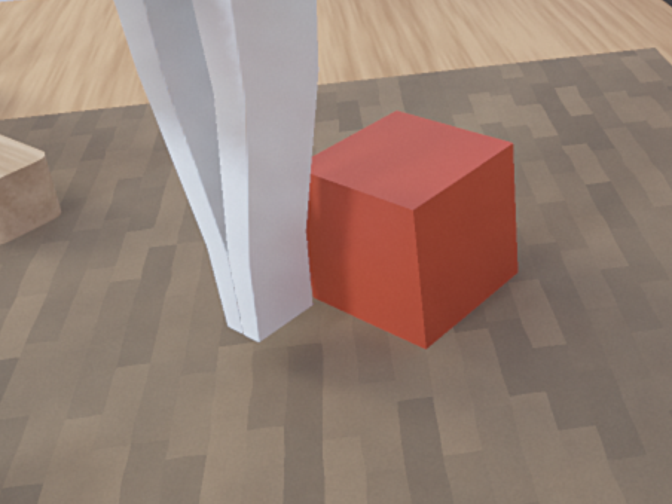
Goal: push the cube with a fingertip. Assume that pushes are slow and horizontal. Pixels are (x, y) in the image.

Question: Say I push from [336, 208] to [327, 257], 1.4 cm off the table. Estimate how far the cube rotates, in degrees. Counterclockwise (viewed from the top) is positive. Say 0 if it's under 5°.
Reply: 21
